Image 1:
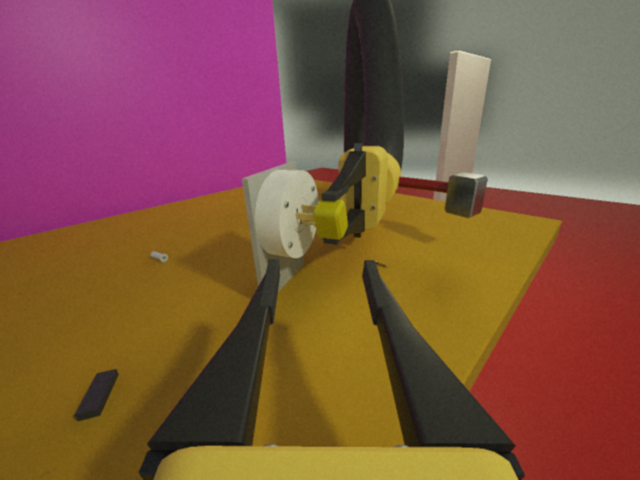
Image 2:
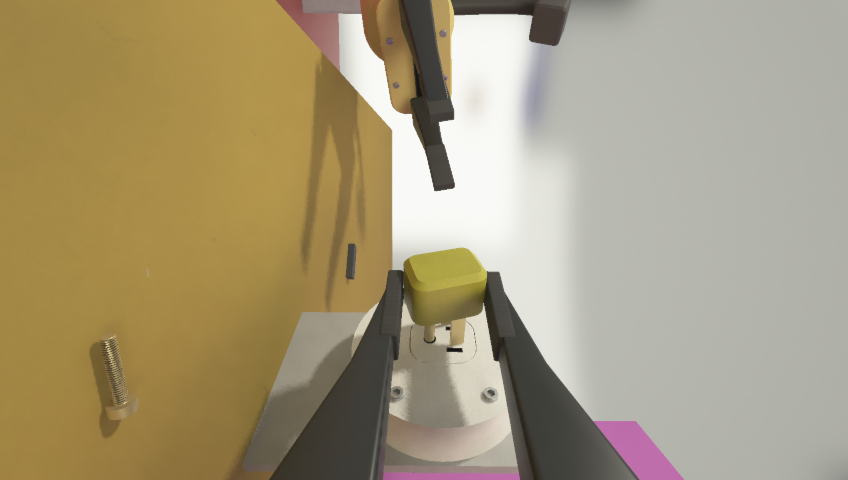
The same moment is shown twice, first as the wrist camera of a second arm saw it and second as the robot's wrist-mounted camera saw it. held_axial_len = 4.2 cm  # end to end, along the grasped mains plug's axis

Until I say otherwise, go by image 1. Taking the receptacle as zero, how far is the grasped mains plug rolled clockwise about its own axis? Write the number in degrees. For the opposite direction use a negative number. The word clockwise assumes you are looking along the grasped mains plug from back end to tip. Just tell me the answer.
-17
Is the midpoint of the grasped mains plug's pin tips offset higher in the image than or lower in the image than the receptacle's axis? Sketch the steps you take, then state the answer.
Tip at (300, 216), receptacle at (300, 215)
Gap along the axis ≈ 0.1 mm
Pushed straight in, it lands at (300, 216)
Its miss has a component of 1.2 px toward the bottom of the picture
Scale that way ≈ 1.08 px/mm
Offset = 1.2 / 1.08 = 1.1 mm
=> Lower
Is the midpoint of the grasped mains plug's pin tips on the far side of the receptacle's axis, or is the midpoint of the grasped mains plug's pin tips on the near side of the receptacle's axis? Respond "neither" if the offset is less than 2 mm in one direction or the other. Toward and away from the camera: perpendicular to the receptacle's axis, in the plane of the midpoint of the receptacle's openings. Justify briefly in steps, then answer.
Image 1: tip at (300, 216), receptacle at (300, 215)
Image 2: tip at (441, 335), receptacle at (442, 338)
Let g be the gap along the axis, d the offset away from image 1's camera, and s the offset downward in image 1
s ≈ 1.1 mm
In image 1 it looks -0.5 mm out along the axis: 0.9 g + 0.44 d = -0.5
In image 2 it looks 1.3 mm out along the axis: 0.67 g - 0.71 d + 0.22 s = 1.3
Solving: g = 0.1 mm, d = -1.4 mm
=> neither
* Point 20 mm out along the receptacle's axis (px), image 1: (320, 216)
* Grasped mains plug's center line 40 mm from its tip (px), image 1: (341, 220)
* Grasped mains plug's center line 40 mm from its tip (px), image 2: (444, 267)
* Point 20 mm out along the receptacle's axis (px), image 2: (444, 306)
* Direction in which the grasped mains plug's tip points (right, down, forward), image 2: [-0.02, 0.85, 0.53]
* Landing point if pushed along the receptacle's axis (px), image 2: (441, 336)
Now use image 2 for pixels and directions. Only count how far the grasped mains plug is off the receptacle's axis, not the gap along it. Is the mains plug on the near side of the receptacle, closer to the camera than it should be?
No
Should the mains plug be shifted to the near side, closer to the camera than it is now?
Yes
